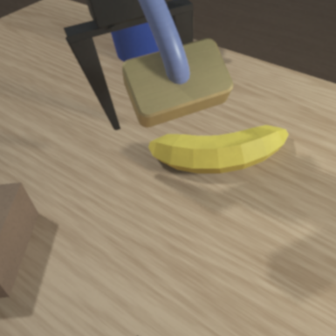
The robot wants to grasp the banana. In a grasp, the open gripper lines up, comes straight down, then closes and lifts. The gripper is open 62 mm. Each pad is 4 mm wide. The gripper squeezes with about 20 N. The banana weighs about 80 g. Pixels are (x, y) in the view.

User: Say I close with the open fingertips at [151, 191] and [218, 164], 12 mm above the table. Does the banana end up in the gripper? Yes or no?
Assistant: No
